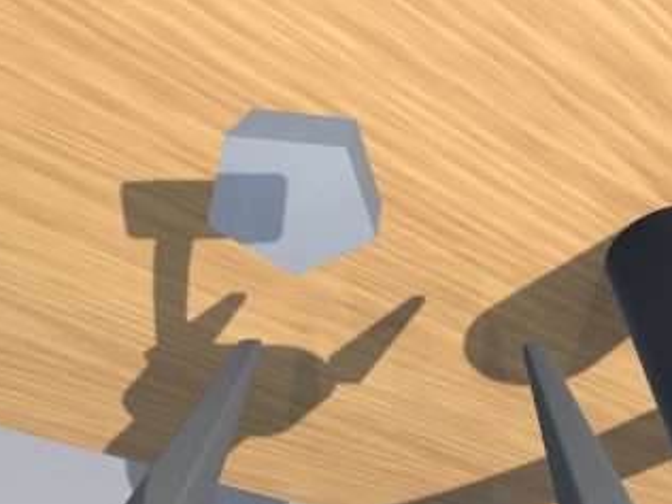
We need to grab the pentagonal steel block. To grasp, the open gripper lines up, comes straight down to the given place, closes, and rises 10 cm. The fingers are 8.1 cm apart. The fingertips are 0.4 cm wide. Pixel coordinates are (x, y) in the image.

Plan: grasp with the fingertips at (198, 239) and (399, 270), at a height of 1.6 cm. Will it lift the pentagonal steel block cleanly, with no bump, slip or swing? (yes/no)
no
